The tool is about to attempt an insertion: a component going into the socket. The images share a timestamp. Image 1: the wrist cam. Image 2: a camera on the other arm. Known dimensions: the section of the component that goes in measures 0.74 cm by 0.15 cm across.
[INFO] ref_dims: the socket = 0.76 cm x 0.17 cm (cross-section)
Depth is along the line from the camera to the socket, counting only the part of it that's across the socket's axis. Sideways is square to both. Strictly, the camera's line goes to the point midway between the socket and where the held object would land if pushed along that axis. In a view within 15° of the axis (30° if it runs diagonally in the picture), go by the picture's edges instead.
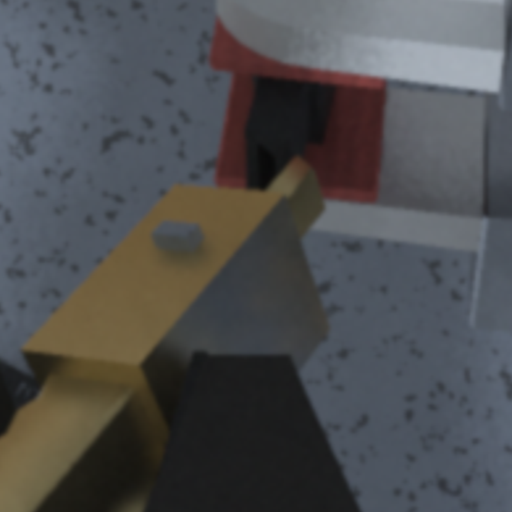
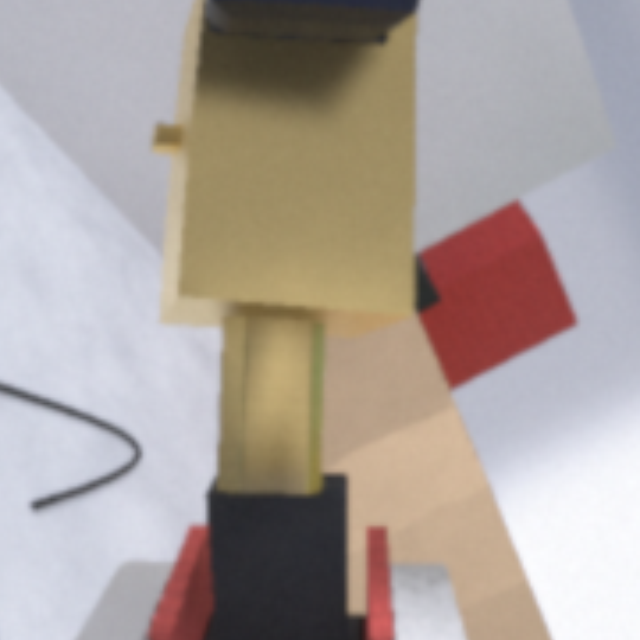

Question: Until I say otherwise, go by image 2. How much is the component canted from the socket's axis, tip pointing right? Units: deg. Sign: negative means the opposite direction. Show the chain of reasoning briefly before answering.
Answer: Tip at (271, 492)
30 mm back along its center line: (290, 78)
If it were straight, that would be at (263, 35)
The difference has a component of 27.9 px right
At about 14.77 px/mm, that's 27.9 / 14.77 = 1.9 mm
Its back end leans asin(1.9 / 30) = 4° that way, so its tip points left
So: -4
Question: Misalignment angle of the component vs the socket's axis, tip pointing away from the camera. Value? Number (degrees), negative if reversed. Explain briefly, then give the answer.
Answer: If it were straight, the component would be seen about 69° from end-on
It's seen about 87° from end-on
Its back end leans 87 - 69 = 18° farther from the camera, so its tip points closer to the camera
So: -18
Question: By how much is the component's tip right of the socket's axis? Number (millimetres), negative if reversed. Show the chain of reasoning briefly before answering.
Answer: Tip at (271, 492), socket at (278, 480)
Gap along the axis ≈ 0.8 mm
Pushed straight in, it lands at (272, 503)
Its miss has a component of 6.9 px left
Scale that way ≈ 14.1 px/mm
Offset = 6.9 / 14.1 = 0.5 mm
So: -0.5
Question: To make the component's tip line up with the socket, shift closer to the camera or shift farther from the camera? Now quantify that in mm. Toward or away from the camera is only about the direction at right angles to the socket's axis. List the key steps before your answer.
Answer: Image 2: tip at (271, 492), socket at (278, 480)
Image 1: tip at (313, 187), socket at (267, 175)
Let g be the gap along the axis, d the offset away from image 2's camera, and s the offset to the right in image 2
s ≈ -0.5 mm
In image 2 it looks -0.8 mm out along the axis: 0.94 g + 0.35 d = -0.8
In image 1 it looks 4.5 mm across the axis (right is positive): -0.96 d - 0.29 s = 4.5
Solving: g = 0.8 mm, d = -4.5 mm
So: Farther, 4.5 mm
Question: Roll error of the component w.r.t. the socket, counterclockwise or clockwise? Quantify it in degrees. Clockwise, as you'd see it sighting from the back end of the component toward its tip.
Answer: Counterclockwise, 19°
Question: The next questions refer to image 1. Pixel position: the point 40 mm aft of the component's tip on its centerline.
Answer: (86, 461)
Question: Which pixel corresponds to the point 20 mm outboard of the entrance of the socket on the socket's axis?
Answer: (230, 320)
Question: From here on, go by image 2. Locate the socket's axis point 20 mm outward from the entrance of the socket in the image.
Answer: (271, 202)
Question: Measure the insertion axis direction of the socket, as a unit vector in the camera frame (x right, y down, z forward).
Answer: [0.00, 0.96, 0.29]
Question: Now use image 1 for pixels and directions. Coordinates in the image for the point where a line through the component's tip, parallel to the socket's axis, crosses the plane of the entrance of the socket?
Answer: (314, 182)
